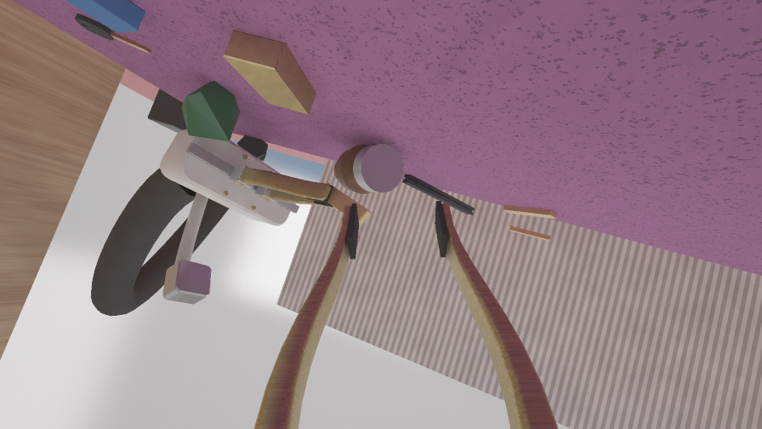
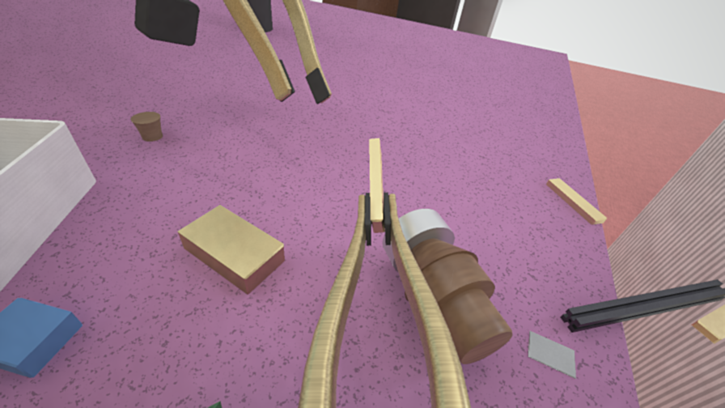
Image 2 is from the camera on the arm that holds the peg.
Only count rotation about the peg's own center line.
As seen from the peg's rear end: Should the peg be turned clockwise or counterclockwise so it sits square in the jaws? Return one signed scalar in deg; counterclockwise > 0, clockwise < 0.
-5
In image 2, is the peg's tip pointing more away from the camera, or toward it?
away
